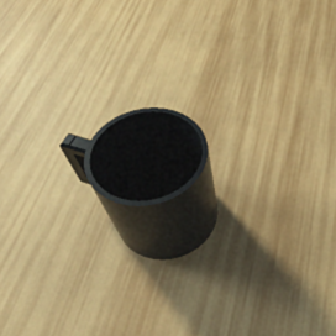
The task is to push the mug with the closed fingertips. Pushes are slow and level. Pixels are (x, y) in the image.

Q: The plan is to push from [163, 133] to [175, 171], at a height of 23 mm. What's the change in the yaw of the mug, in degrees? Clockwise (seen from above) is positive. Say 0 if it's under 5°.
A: 12
